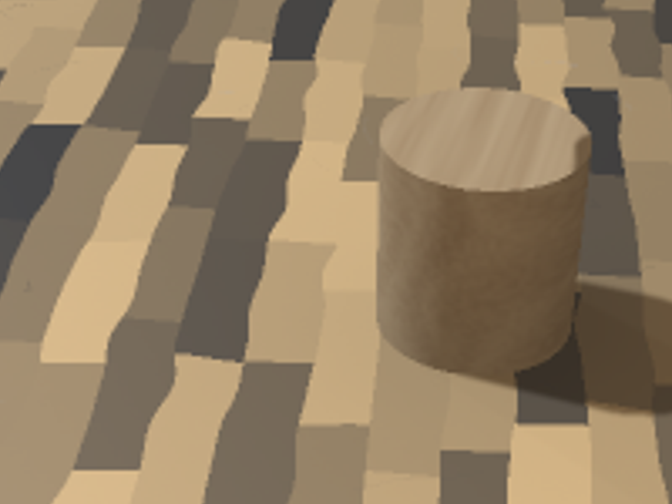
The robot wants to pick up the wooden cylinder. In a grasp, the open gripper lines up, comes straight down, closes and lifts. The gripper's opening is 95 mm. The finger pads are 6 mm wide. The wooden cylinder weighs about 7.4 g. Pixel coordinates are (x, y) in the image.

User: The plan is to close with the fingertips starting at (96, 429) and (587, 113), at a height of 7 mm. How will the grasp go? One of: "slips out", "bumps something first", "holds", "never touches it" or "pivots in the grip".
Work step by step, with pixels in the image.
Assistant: Way in: clear.
The fingers overlap it by 19 mm from their tips.
They meet a corner or a slope.
That's too steep for friction to hold.
Answer: slips out
